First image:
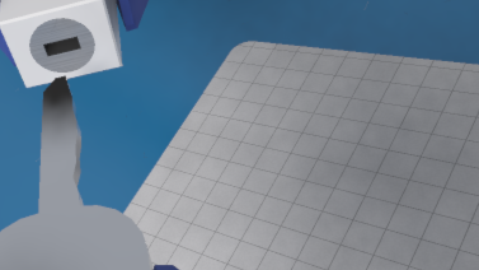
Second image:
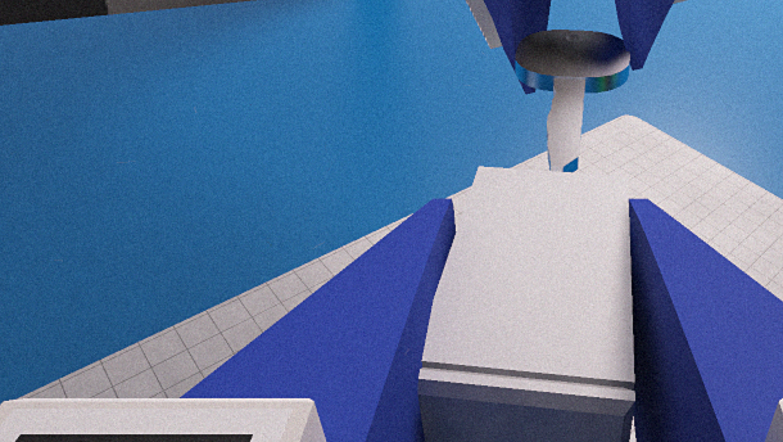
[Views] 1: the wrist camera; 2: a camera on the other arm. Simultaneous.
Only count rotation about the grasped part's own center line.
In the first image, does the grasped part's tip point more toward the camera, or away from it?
away
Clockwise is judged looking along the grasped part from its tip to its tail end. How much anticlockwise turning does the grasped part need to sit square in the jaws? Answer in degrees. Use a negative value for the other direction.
17
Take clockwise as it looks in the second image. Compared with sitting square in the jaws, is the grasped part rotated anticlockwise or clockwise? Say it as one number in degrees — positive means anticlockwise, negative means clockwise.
-17
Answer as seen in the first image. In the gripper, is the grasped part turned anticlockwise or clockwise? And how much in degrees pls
17 degrees anticlockwise
